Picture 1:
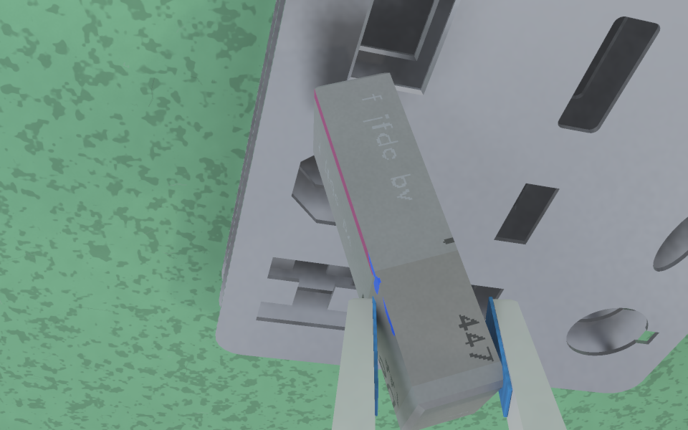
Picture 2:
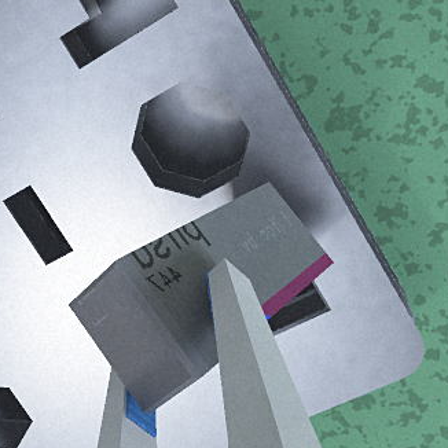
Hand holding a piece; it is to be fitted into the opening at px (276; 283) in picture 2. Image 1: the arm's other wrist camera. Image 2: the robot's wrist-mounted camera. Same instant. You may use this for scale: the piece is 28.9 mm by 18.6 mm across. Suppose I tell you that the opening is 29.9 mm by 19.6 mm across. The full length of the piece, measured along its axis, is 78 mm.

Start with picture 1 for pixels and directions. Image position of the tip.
x=347, y=110
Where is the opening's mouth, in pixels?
x=402, y=37
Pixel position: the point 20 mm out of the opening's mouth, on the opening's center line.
x=411, y=83
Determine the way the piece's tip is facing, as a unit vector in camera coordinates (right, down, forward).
[-0.28, -0.87, 0.40]
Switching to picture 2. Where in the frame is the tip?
x=280, y=238
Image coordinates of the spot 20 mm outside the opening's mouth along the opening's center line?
x=276, y=313
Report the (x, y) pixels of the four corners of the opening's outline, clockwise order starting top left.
x=225, y=258, x=280, y=230, x=327, y=308, x=272, y=333
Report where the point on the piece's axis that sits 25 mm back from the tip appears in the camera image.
x=242, y=264
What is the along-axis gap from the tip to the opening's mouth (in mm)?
11.6
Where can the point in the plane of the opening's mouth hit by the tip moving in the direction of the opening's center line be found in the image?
x=279, y=224
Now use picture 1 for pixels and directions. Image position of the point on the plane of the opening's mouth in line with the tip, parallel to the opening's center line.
x=345, y=84
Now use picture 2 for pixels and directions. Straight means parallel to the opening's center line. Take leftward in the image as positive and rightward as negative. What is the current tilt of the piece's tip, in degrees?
-23.6°
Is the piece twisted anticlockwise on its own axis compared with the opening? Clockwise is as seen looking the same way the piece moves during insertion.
Yes
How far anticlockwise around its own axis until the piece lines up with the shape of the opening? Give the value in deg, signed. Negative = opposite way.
-14.4
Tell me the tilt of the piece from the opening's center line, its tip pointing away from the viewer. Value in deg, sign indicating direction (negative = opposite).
+5.0
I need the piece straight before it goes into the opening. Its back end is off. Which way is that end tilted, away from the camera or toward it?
Toward the camera.
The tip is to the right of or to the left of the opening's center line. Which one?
Right
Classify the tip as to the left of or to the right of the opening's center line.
Right
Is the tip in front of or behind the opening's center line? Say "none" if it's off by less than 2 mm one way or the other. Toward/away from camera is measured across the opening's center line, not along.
In front
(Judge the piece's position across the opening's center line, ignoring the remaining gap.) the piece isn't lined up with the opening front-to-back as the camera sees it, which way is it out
forward, toward the camera
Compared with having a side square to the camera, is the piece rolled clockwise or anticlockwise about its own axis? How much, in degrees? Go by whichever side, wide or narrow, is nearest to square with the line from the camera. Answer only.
3.7 deg anticlockwise
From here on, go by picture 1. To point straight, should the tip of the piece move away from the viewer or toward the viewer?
away
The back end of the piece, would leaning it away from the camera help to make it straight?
No
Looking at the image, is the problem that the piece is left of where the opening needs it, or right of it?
It's left of it.
